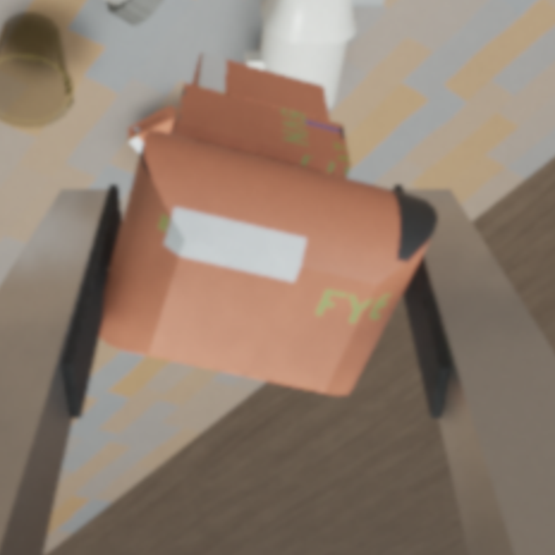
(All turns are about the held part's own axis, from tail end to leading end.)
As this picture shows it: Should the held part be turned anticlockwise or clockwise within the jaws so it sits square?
Anticlockwise
